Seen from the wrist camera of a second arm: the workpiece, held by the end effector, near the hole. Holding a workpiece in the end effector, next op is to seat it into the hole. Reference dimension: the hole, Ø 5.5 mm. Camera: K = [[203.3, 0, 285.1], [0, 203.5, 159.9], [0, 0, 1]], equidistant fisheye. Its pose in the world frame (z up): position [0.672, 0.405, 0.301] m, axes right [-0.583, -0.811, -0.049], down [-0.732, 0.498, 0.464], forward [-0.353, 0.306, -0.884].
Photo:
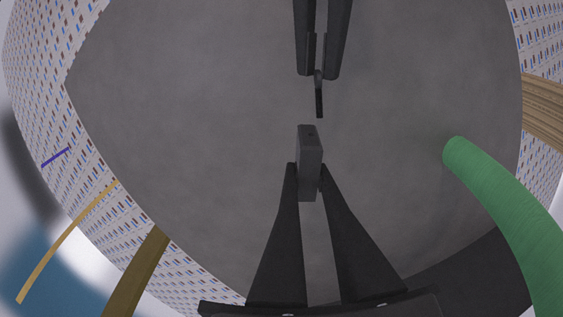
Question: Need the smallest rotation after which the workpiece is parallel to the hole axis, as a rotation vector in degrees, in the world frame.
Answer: [-2, -4, -7]
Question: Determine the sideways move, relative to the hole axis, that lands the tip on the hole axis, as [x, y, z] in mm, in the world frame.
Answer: [2.9, 2.4, -7.9]
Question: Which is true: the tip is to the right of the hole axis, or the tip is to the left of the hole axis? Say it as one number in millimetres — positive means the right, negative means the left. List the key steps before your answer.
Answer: Tip at (319, 117), hole at (311, 134)
Gap along the axis ≈ 17.2 mm
Pushed straight in, it lands at (317, 139)
Its miss has a component of 6.2 px to the right
Scale that way ≈ 1.36 px/mm
Offset = 6.2 / 1.36 = 4.6 mm
So: 4.6
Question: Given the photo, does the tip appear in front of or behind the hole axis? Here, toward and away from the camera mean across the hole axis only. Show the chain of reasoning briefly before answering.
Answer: Tip at (319, 117), hole at (311, 134)
Gap along the axis ≈ 17.2 mm
Pushed straight in, it lands at (317, 139)
Its miss has a component of 4.5 px toward the viewer
Scale that way ≈ 0.61 px/mm
Offset = 4.5 / 0.61 = 7.4 mm
So: In front
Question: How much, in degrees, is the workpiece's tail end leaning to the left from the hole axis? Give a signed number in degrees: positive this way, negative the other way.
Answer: 8
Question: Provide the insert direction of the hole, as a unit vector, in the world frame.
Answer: [-0.79, 0.61, -0.10]
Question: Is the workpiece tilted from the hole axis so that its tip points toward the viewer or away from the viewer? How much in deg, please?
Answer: Toward, 4°
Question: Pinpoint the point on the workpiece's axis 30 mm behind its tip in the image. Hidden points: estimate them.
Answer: (317, 73)
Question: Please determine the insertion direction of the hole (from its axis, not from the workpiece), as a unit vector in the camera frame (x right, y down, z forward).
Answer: [-0.03, 0.83, 0.56]
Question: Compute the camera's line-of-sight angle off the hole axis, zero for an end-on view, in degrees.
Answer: 64°
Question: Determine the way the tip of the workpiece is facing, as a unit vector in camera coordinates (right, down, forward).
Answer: [0.09, 0.87, 0.48]
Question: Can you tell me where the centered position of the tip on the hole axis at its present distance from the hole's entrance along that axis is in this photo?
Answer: (313, 113)
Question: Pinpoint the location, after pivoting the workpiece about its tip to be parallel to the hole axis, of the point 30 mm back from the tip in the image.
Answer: (323, 74)
